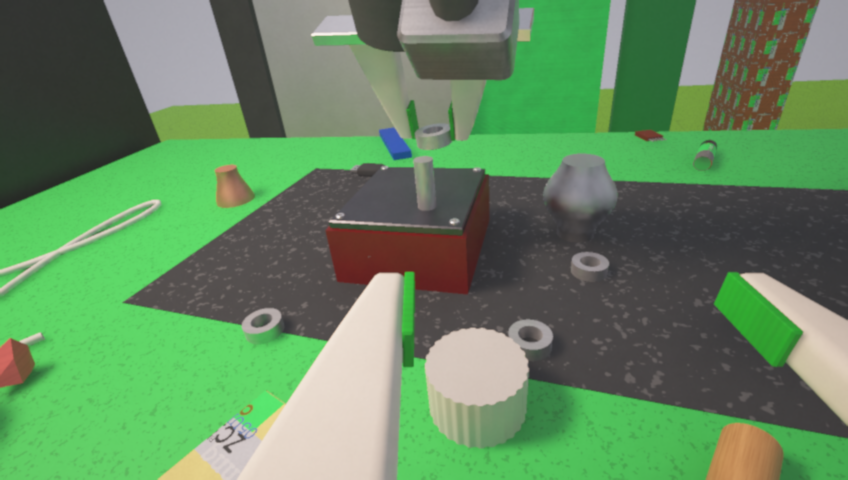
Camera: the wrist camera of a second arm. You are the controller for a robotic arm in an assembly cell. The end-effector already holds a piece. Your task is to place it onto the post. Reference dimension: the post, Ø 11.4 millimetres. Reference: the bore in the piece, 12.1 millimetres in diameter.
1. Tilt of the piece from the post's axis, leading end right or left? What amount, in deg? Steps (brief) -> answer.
Leading end at (435, 143)
10 mm back along its center line: (432, 126)
If it were straight, that would be at (434, 126)
The difference has a component of 1.7 px left
At about 1.73 px/mm, that's 1.7 / 1.73 = 1.0 mm
Its tail end leans asin(1.0 / 10) = 6° that way, so its leading end points right
Answer: 6 deg right
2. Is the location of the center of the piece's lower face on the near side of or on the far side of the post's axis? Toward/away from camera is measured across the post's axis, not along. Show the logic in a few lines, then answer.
Leading end at (435, 143), post at (423, 159)
Gap along the axis ≈ 7.1 mm
Pushed straight on, it lands at (436, 154)
Its miss has a component of 3.4 px to the far side
Scale that way ≈ 0.56 px/mm
Offset = 3.4 / 0.56 = 6.1 mm
Answer: far side
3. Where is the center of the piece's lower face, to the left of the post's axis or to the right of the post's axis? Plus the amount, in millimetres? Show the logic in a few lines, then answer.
Leading end at (435, 143), post at (423, 159)
Gap along the axis ≈ 7.1 mm
Pushed straight on, it lands at (436, 154)
Its miss has a component of 13.3 px right
Scale that way ≈ 1.69 px/mm
Offset = 13.3 / 1.69 = 7.9 mm
Answer: 7.9 mm right
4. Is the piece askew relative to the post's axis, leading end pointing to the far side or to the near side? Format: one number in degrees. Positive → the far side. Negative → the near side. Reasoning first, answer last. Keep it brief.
Leading end at (435, 143)
10 mm back along its center line: (432, 126)
If it were straight, that would be at (434, 126)
The difference has a component of 0.2 px to the near side
At about 0.47 px/mm, that's 0.2 / 0.47 = 0.4 mm
Its tail end leans asin(0.4 / 10) = 2° that way, so its leading end points to the far side
Answer: 2
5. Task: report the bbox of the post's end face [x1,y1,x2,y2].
[413, 156, 432, 162]
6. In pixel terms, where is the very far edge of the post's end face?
(422, 156)
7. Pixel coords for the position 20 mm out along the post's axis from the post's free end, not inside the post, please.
(420, 125)
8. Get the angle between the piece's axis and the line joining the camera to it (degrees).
70
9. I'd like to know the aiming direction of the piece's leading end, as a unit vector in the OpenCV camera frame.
[0.18, 0.83, 0.53]
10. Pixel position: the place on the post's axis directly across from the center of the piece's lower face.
(422, 147)
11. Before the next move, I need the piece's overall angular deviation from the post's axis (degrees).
6
